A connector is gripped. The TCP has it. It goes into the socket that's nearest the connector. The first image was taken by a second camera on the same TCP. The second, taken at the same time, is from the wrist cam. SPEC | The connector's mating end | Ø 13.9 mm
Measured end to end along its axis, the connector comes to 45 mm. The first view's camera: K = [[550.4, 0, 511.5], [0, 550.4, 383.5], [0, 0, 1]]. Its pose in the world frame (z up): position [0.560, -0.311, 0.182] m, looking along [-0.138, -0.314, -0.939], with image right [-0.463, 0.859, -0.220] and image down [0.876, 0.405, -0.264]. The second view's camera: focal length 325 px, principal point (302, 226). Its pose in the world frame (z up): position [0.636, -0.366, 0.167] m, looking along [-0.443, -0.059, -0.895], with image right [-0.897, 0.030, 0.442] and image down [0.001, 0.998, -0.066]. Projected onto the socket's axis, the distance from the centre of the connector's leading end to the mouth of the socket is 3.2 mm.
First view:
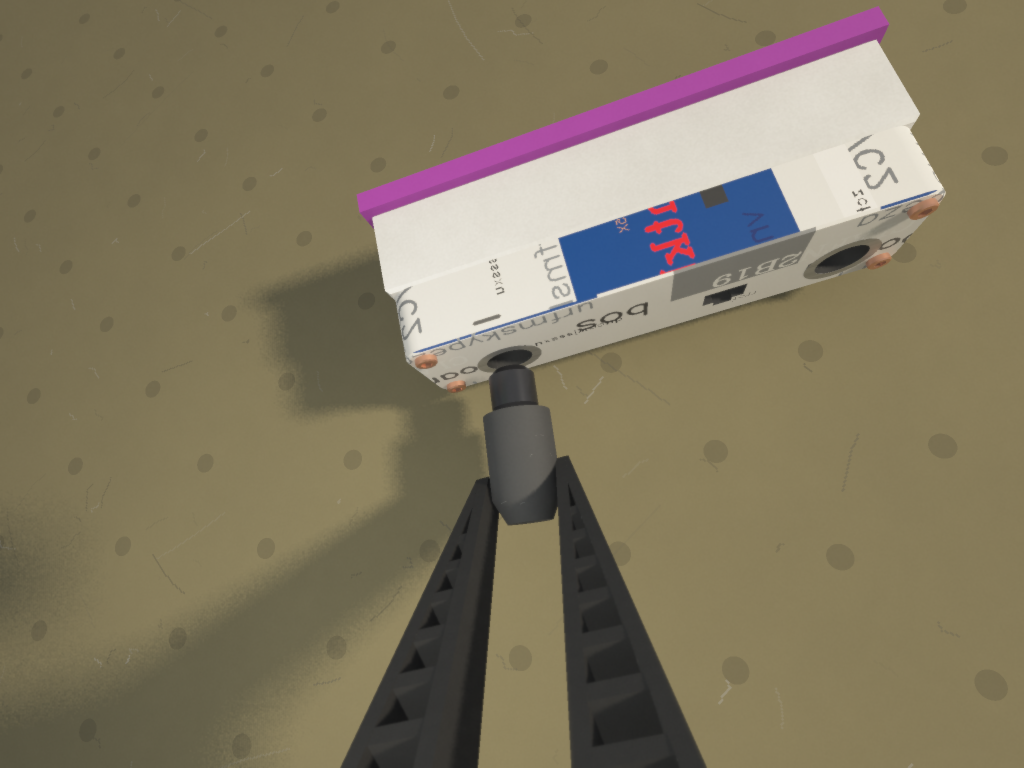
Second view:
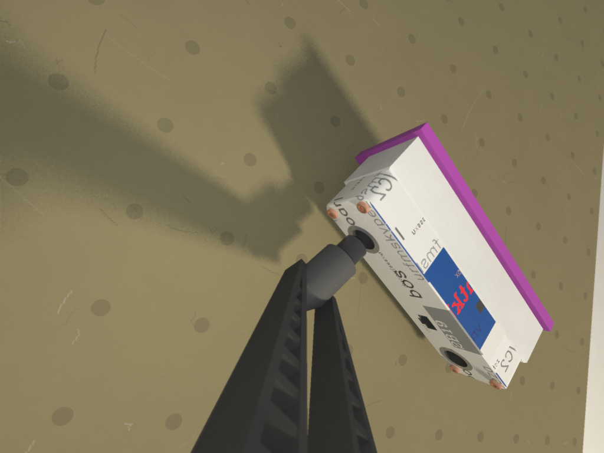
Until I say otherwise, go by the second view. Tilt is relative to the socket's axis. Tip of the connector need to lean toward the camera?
Yes
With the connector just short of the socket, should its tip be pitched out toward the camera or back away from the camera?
Out toward the camera
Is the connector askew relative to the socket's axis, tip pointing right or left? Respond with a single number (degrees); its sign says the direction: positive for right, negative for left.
+5
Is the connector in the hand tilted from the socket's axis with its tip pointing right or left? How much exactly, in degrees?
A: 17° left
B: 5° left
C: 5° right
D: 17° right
C
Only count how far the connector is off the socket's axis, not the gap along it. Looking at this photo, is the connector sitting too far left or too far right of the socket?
It's sitting too far left.
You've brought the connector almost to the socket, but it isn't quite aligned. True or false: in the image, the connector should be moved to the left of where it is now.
False
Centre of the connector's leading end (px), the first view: (510, 370)
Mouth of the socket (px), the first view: (509, 359)
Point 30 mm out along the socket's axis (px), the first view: (532, 454)
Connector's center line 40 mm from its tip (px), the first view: (528, 503)
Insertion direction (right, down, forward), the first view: [-0.22, -0.92, 0.31]
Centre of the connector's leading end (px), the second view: (358, 243)
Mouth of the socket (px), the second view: (363, 239)
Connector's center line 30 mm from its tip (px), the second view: (319, 279)
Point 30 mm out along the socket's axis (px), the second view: (328, 280)
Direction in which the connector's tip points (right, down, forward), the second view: [0.71, -0.58, 0.39]
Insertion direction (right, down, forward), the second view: [0.65, -0.66, 0.37]
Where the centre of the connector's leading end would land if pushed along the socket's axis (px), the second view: (362, 238)
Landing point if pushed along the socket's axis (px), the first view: (508, 360)
